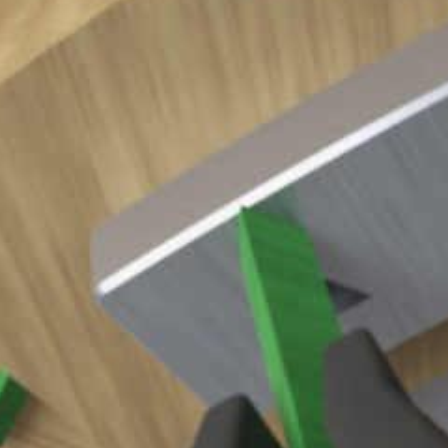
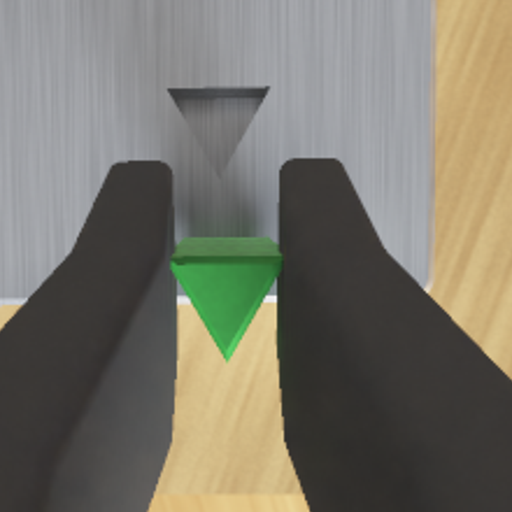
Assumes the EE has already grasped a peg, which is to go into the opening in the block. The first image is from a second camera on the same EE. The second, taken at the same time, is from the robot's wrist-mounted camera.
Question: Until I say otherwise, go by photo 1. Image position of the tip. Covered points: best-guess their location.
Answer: [261, 229]

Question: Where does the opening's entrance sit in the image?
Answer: [325, 301]

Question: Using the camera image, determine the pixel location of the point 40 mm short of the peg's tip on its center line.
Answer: [316, 420]

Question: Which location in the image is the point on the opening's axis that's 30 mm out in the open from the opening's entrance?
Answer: [369, 436]

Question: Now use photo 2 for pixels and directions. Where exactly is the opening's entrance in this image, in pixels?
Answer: [218, 118]

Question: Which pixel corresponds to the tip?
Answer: [226, 261]

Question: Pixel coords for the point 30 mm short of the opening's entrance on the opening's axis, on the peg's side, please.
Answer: [219, 95]

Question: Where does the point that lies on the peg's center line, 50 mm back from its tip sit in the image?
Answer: [226, 289]

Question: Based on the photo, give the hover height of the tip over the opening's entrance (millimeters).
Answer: 0.2 mm

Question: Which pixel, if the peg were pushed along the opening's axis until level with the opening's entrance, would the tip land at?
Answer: [226, 261]

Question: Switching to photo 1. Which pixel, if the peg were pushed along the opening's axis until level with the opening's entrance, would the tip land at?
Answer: [260, 228]

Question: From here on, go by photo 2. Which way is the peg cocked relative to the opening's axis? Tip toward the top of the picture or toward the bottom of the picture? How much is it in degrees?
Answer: Up, 1°

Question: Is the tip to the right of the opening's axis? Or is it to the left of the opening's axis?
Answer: Right

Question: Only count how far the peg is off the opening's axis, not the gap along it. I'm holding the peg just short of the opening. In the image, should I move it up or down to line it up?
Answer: up

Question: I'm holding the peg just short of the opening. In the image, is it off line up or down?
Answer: down
